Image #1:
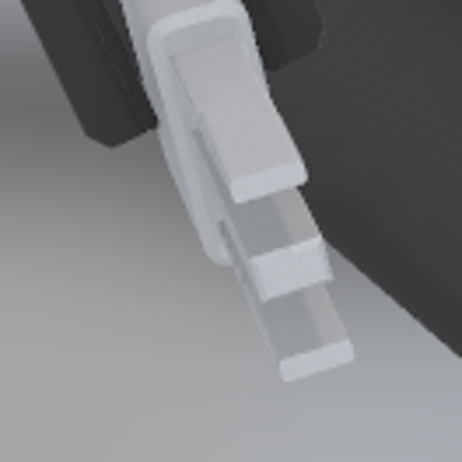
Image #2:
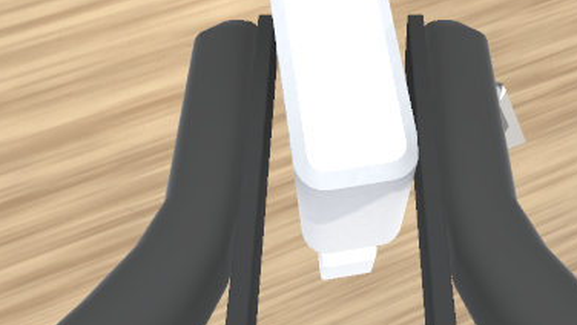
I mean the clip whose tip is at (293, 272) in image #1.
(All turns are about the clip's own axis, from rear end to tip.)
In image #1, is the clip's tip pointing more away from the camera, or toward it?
toward
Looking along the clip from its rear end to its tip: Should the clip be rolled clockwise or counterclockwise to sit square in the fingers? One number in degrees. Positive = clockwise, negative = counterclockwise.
9
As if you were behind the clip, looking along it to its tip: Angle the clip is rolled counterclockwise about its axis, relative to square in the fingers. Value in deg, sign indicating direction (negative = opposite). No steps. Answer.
9
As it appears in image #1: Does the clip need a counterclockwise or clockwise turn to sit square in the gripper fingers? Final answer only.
counterclockwise
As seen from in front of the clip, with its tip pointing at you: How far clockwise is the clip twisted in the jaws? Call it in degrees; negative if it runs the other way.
9
